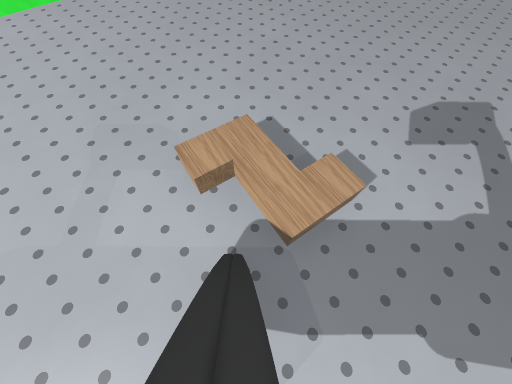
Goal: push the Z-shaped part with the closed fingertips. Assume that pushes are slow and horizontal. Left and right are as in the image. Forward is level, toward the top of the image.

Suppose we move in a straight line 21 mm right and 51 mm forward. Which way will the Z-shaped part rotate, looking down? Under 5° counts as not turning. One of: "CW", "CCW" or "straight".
CCW

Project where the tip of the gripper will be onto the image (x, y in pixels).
(268, 177)

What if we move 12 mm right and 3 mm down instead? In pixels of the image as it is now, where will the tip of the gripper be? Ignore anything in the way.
(254, 257)

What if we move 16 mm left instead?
(204, 255)
